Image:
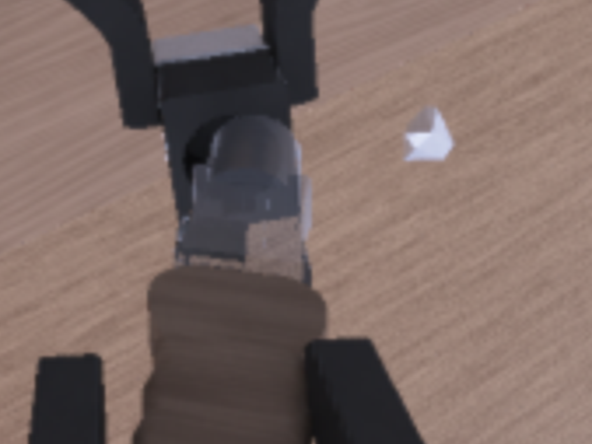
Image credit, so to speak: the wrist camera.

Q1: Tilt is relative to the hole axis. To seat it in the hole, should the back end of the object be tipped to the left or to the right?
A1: right
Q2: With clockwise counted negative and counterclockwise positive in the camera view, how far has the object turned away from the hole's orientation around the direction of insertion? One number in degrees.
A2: -6°
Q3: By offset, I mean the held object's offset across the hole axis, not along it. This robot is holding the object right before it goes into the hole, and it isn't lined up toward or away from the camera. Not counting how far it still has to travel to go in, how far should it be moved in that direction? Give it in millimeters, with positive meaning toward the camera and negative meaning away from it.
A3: -1.3 mm
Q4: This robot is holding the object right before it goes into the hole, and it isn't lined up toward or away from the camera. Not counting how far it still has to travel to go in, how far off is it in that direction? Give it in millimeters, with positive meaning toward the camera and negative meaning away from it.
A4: +1.3 mm
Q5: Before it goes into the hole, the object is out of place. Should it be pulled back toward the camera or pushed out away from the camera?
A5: Pushed out
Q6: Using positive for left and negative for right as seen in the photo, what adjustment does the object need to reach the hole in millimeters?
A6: +4.0 mm
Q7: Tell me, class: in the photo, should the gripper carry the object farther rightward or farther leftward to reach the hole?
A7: It should carry it farther leftward.
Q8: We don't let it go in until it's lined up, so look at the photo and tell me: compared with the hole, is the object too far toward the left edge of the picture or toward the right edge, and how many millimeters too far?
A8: Toward the right edge, 4.0 mm
